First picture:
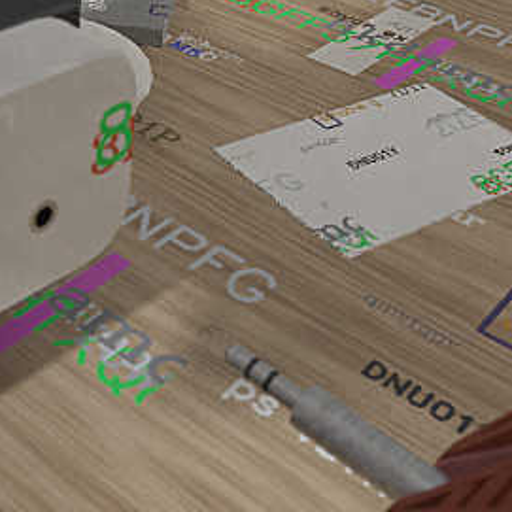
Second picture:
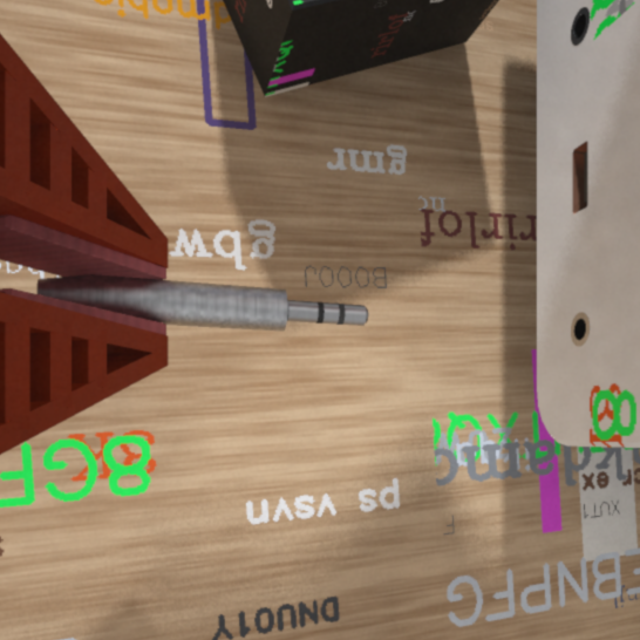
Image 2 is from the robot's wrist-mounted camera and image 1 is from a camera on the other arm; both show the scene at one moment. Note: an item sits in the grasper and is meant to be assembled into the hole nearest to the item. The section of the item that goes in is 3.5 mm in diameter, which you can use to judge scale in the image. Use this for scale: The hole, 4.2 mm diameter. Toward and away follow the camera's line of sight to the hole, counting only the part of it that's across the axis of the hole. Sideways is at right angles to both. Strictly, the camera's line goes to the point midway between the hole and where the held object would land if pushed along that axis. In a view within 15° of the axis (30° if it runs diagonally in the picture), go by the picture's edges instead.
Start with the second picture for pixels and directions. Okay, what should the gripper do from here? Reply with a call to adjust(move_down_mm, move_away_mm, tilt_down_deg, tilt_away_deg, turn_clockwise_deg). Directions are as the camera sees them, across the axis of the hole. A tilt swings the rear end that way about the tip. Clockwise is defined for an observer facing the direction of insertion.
adjust(-0.2, -0.2, 0, 0, 0)
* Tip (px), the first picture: (229, 351)
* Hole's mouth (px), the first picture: (43, 216)
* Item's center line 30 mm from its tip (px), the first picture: (402, 476)
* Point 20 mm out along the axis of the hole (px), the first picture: (122, 273)
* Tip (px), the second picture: (366, 315)
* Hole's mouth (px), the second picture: (580, 329)
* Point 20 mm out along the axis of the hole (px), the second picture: (487, 323)
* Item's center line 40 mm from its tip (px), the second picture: (108, 298)
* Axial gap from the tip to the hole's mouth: 43.0 mm
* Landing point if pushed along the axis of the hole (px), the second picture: (579, 330)
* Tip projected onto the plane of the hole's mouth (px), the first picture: (44, 217)
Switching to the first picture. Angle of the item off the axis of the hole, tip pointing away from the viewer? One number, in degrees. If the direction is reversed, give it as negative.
0
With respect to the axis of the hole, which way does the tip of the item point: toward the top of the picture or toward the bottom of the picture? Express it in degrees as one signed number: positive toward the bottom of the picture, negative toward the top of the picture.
0
